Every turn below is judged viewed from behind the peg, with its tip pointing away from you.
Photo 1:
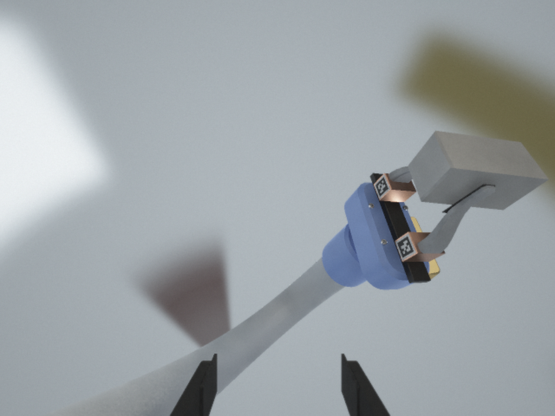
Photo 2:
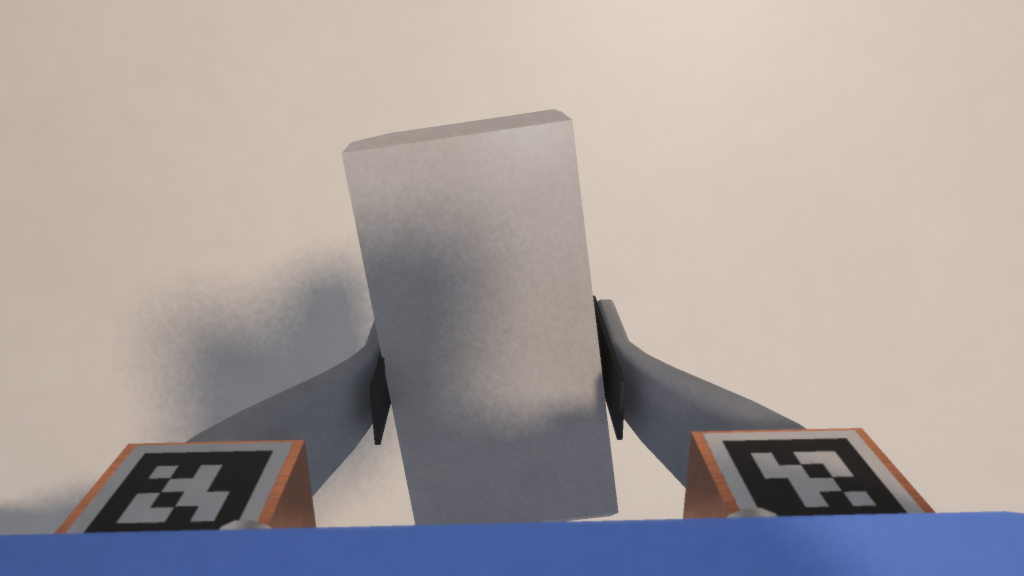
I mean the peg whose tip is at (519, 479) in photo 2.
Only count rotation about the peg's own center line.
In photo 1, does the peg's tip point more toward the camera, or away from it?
Toward
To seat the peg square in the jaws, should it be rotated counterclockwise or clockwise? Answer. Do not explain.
Counterclockwise
